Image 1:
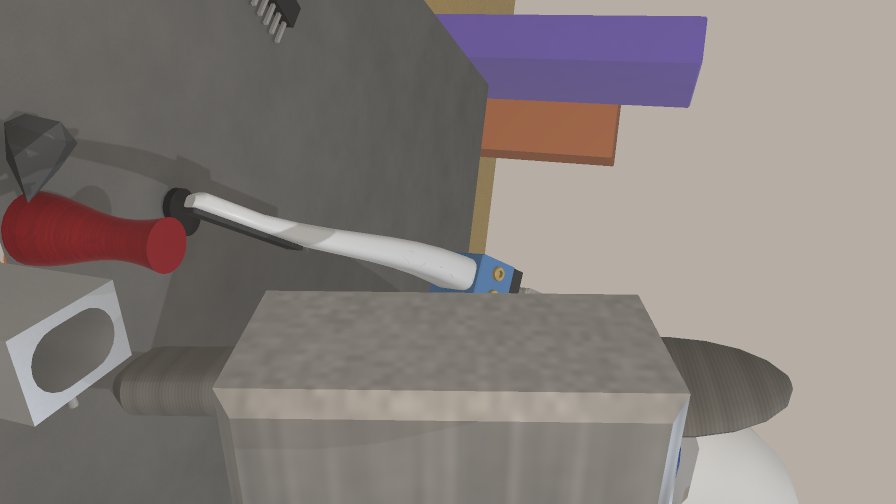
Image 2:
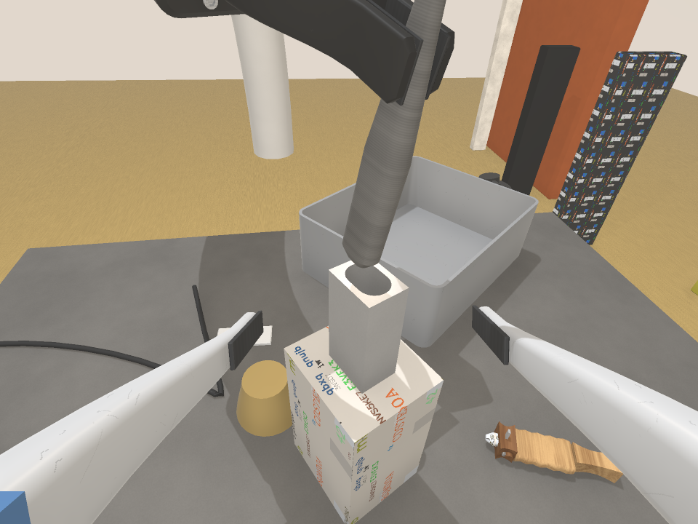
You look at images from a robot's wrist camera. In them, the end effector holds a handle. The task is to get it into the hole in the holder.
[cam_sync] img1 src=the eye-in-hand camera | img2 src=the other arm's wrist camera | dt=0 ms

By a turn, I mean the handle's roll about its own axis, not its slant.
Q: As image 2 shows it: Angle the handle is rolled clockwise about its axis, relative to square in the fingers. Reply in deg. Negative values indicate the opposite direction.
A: +1

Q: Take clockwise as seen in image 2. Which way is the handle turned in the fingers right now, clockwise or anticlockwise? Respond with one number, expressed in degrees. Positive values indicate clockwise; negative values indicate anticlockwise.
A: +1
